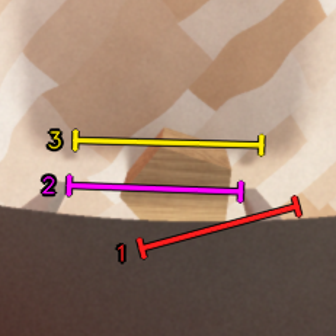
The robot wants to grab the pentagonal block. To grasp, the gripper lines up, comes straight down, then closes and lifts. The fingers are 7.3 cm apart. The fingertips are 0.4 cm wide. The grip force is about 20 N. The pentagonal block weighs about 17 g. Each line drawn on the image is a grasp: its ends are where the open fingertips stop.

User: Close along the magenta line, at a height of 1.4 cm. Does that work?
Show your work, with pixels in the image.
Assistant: Open fingertips: [69, 185] and [240, 191]
Way in: clear.
The fingers overlap it by 0.7 cm from their tips.
Width at the pads: 4.2 cm
Once gripped, the pads press on it head-on.
Weight: about 17 g
Center of mass: [179, 186], 0.2 cm horizontally from the middle of where it's gripped
The pads can hold that.
Answer: Yes
